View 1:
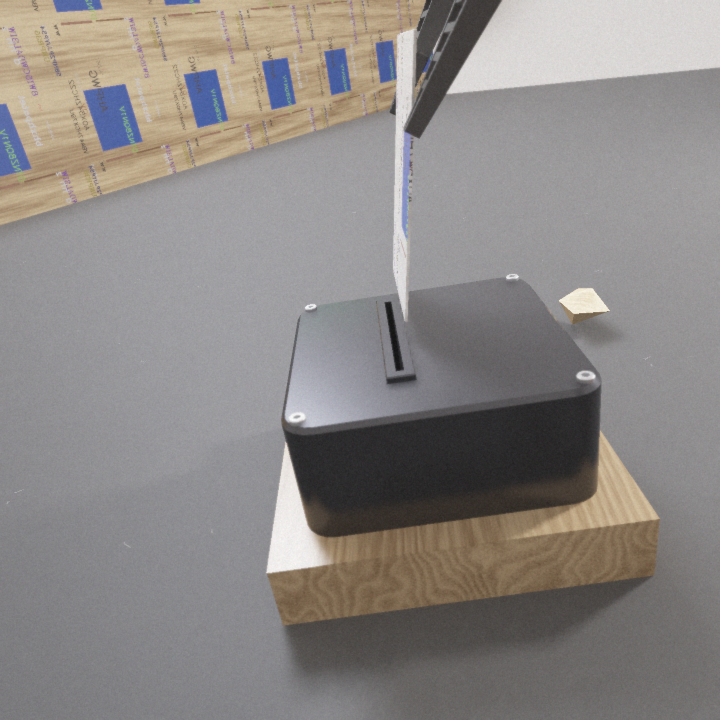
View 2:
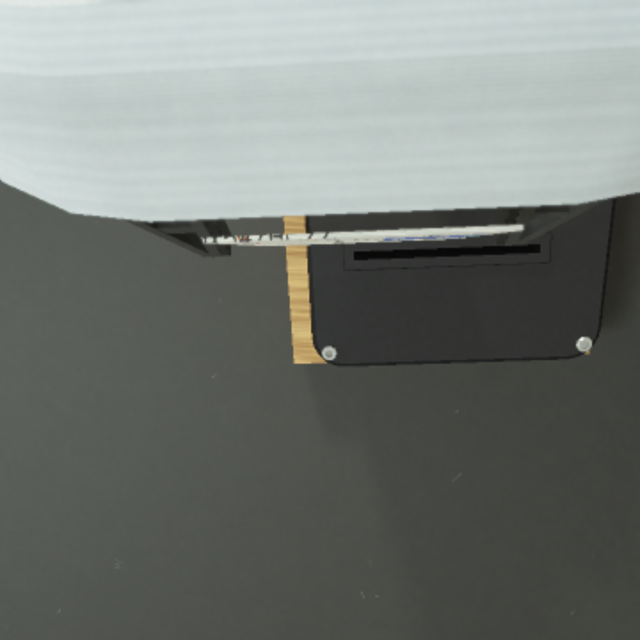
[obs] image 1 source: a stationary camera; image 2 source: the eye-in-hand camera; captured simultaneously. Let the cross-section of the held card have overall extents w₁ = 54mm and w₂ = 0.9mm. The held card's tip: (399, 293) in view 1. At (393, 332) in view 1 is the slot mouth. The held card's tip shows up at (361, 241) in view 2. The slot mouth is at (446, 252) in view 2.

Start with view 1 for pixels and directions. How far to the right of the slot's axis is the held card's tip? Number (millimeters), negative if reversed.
+4.1
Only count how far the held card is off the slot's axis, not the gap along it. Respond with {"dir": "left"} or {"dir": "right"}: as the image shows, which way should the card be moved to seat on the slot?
{"dir": "left"}
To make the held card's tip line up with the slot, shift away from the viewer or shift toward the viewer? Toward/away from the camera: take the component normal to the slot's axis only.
Toward
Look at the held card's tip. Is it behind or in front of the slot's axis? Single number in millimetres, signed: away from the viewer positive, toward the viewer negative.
+25.4
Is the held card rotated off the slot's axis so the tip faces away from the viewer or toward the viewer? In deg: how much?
0°
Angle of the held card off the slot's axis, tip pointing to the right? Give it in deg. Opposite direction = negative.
-8
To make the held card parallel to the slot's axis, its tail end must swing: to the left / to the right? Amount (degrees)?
Left, 8°
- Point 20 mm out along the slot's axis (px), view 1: (385, 276)
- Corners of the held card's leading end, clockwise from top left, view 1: (393, 271), (395, 271), (407, 320), (404, 320)
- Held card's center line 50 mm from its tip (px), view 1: (403, 153)
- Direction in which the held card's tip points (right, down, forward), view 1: [0.00, 0.89, 0.45]
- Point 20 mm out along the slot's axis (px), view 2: (455, 263)
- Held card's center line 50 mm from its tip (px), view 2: (361, 237)
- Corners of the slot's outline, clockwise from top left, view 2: (353, 251), (540, 244), (540, 253), (353, 260)
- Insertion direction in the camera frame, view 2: [0.02, -0.40, 0.92]
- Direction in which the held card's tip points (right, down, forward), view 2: [0.03, -0.26, 0.97]
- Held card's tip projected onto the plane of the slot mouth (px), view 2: (361, 239)
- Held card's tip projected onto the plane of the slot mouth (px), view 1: (400, 302)
